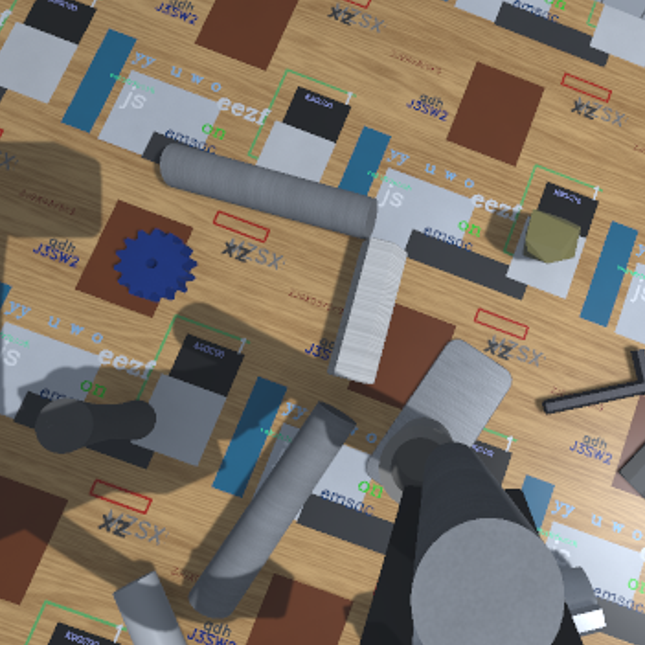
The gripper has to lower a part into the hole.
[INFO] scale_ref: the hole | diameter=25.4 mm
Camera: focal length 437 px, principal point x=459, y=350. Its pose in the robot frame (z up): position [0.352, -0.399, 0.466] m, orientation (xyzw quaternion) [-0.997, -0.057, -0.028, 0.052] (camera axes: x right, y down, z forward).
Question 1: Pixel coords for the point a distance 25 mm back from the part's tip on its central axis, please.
x=456, y=482

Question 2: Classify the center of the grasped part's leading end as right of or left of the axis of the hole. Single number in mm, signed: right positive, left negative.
14

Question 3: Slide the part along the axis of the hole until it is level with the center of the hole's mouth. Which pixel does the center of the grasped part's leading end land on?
x=453, y=470

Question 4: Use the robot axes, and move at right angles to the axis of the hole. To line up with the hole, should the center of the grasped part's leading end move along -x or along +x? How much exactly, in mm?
14 mm -x

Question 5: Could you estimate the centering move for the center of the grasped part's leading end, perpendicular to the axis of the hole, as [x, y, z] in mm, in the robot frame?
[-14.5, 0.0, 0.0]

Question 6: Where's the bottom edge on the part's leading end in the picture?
x=453, y=500

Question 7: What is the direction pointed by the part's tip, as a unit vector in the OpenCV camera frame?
[-0.06, 0.10, 0.99]

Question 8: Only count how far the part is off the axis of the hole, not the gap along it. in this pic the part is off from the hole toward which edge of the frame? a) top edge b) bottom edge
b

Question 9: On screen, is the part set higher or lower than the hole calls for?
lower

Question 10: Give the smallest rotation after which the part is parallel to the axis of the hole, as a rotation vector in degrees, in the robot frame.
[0, 0, 0]

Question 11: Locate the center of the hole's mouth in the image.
x=420, y=467

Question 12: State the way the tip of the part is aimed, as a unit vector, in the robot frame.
[0.00, 0.00, -1.00]

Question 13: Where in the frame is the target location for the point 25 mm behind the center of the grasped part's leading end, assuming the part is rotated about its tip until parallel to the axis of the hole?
x=456, y=482

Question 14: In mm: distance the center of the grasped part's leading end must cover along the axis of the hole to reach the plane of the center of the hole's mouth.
Hard to tell when looking along the axis: roughly 0 to 19 mm. A side view would help.

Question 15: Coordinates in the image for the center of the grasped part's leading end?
x=453, y=471

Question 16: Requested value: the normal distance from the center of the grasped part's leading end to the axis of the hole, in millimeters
14
